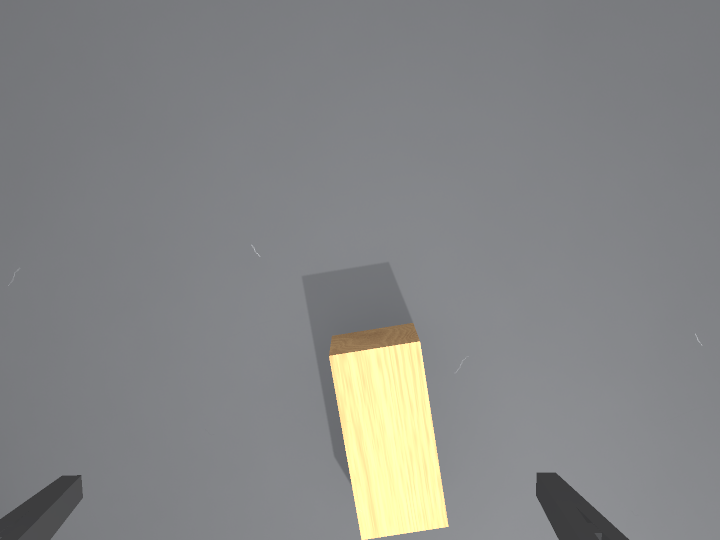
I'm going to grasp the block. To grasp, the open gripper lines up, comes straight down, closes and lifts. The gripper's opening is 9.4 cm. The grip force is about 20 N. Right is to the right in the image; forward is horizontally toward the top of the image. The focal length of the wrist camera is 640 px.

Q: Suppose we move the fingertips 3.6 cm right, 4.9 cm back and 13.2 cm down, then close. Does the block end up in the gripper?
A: Yes
